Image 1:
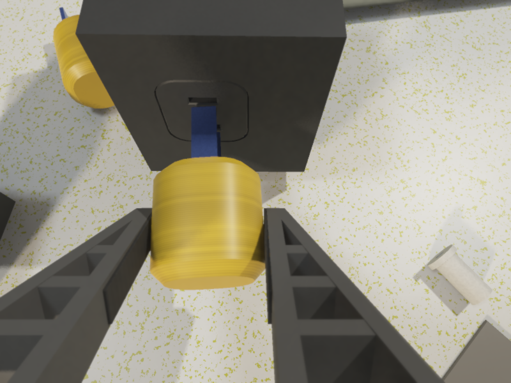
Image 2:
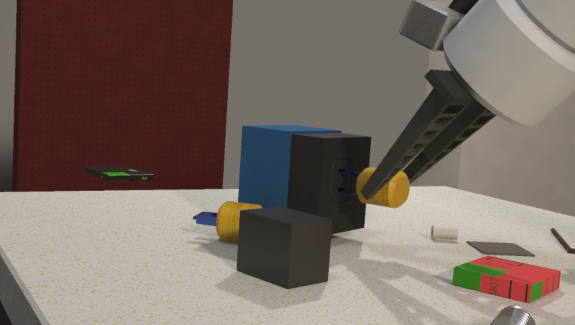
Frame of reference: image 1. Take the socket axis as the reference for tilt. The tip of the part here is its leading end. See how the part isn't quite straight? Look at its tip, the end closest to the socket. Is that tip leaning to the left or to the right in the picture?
Left
